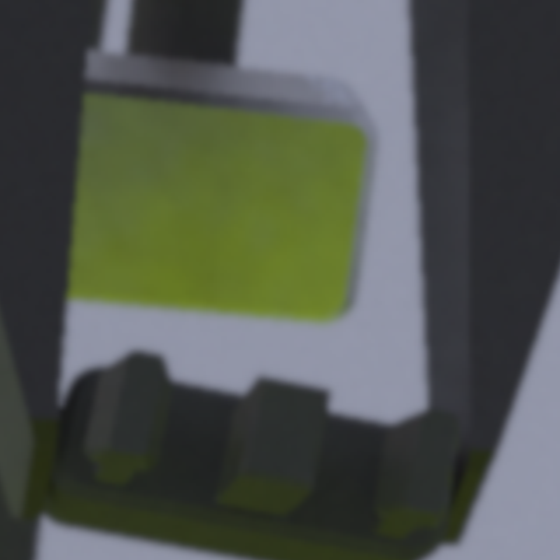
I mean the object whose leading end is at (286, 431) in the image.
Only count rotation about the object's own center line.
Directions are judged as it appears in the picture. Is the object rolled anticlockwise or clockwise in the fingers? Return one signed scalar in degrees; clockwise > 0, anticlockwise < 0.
+7
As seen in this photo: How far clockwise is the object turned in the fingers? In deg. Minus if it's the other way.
+7
